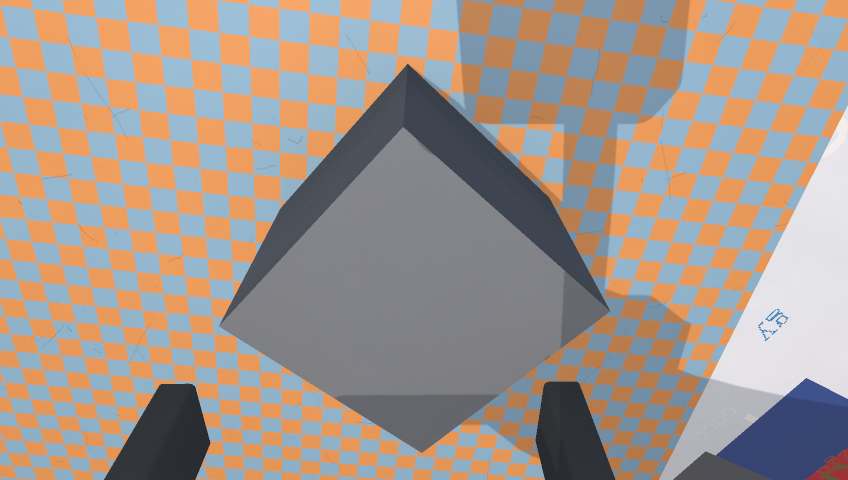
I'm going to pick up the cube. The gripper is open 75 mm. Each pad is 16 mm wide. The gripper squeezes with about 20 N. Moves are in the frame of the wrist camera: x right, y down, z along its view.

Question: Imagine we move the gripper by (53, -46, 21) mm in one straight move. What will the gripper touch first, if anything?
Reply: The cube
